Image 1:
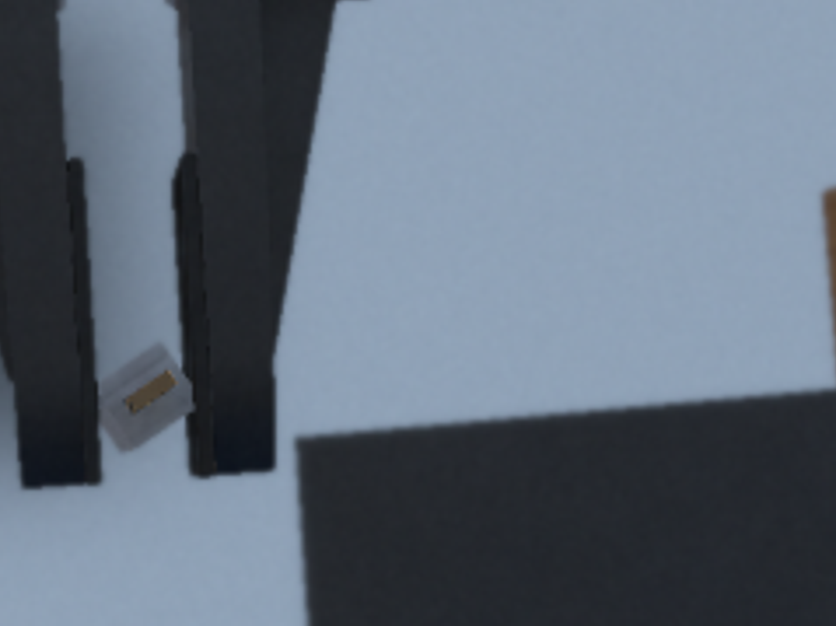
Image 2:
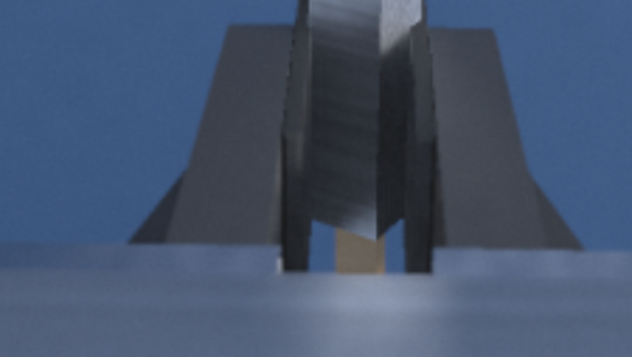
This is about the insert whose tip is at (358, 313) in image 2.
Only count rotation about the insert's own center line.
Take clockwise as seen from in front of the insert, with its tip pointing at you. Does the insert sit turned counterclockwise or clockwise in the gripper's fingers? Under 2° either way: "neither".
Counterclockwise
